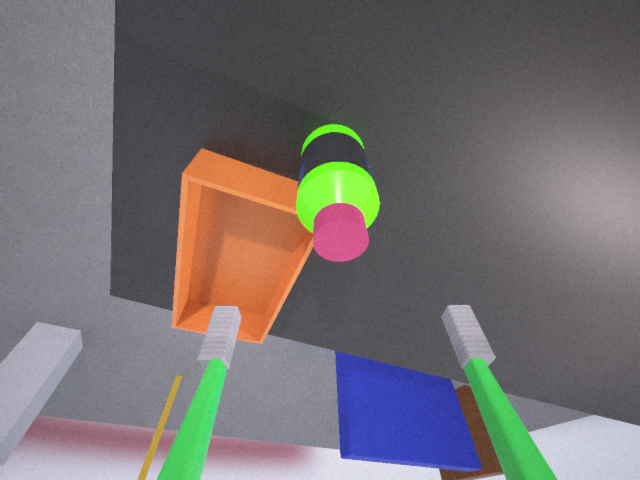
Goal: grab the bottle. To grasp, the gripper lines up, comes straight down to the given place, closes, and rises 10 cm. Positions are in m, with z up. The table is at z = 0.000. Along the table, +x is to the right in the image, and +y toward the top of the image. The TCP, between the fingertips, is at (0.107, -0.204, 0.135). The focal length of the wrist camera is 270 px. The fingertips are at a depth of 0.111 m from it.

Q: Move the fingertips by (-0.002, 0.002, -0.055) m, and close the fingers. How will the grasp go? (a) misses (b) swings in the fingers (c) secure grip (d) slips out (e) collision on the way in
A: c

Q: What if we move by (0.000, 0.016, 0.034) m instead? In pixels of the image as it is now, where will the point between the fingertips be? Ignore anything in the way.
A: (353, 382)

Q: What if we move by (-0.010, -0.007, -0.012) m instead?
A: (317, 298)

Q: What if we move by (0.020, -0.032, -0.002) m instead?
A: (377, 343)

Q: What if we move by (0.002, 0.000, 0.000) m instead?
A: (346, 311)

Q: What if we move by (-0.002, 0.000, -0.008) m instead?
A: (337, 296)

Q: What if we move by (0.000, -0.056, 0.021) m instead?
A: (338, 413)
